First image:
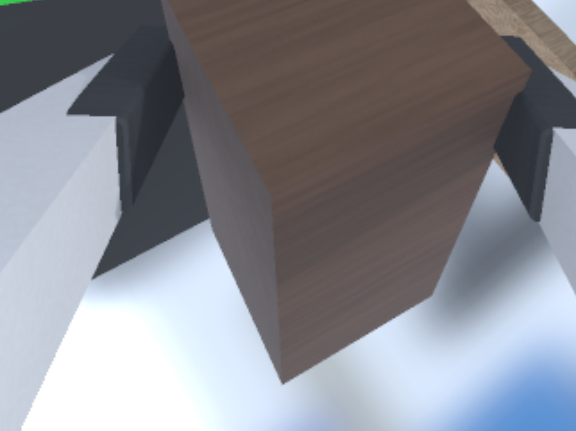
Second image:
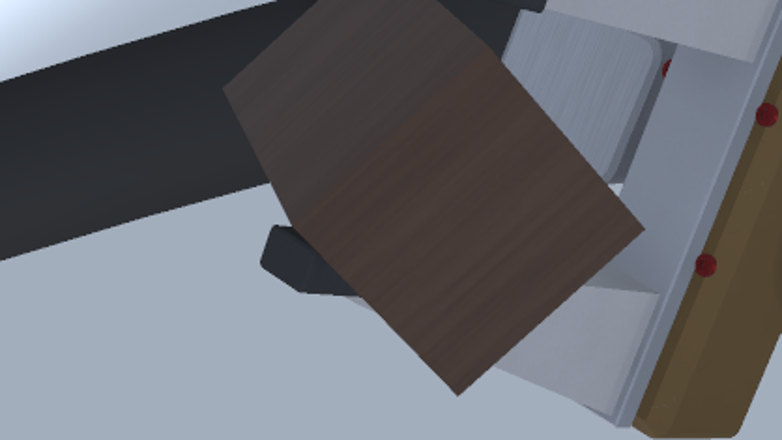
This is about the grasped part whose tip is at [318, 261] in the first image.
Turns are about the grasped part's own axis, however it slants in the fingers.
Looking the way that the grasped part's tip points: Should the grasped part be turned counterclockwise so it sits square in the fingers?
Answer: No
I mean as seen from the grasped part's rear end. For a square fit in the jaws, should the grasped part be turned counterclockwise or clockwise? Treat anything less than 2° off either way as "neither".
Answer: Clockwise
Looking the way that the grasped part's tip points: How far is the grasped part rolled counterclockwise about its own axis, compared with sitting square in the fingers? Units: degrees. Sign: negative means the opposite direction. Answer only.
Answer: +29
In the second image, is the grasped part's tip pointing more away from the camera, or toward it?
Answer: Toward
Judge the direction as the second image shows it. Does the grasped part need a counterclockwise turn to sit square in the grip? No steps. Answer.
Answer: Yes
